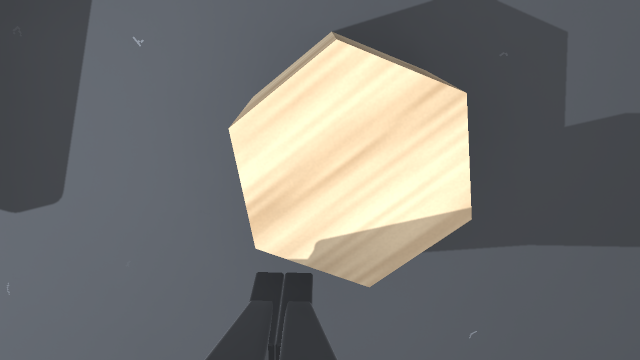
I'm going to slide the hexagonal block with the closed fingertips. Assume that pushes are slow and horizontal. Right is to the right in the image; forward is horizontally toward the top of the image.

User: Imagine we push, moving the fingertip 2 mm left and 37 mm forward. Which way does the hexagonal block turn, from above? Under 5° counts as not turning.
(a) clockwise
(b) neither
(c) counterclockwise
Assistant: a

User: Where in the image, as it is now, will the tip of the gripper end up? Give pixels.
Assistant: (275, 178)

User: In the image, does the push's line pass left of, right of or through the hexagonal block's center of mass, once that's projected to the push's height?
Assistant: Left of it

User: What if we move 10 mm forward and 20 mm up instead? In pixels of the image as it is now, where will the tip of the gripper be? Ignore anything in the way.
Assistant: (278, 292)

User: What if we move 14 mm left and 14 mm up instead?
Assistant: (236, 307)
